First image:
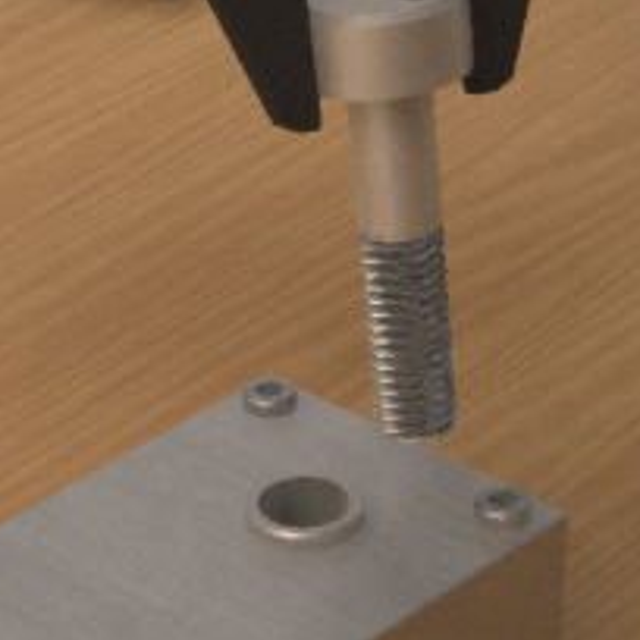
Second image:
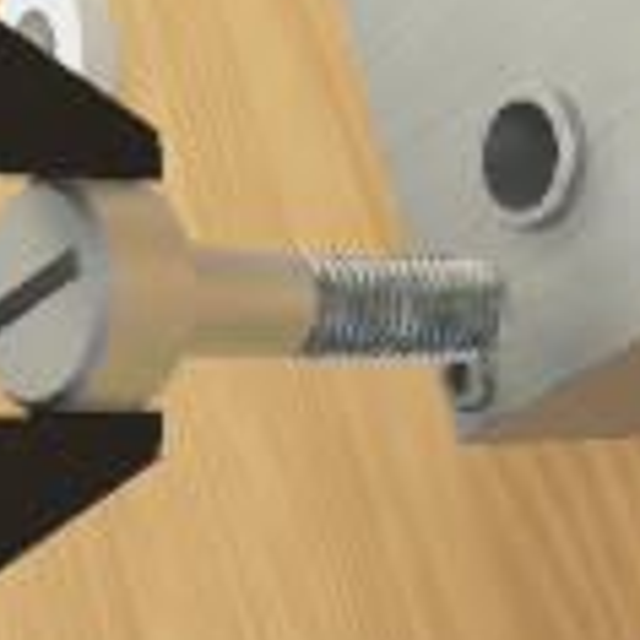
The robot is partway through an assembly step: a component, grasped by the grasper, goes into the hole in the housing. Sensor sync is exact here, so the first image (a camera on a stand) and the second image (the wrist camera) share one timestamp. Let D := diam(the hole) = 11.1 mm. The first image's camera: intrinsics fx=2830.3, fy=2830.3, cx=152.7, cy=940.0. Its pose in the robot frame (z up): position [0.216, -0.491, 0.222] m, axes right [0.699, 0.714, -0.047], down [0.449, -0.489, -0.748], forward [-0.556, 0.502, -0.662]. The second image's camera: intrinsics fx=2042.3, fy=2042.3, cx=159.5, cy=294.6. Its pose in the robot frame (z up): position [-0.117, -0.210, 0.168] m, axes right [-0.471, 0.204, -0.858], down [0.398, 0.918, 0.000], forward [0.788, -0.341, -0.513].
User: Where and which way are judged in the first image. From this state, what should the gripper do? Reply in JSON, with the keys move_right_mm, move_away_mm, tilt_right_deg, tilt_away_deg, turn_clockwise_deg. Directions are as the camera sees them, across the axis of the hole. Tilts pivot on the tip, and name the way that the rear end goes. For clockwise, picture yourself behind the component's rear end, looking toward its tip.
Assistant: {"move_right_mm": -13.5, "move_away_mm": -6.6, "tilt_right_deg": 5, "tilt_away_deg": -7, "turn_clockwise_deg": 0}
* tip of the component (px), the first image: (417, 428)
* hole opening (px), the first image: (304, 502)
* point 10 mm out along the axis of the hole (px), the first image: (303, 429)
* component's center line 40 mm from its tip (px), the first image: (389, 97)
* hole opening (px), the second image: (519, 156)
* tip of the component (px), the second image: (474, 311)
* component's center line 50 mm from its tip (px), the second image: (50, 293)
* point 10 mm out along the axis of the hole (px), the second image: (437, 152)
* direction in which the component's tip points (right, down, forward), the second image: [0.77, 0.03, 0.63]
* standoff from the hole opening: 0.006 m
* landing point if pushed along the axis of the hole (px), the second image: (522, 311)
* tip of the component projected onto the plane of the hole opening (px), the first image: (416, 471)
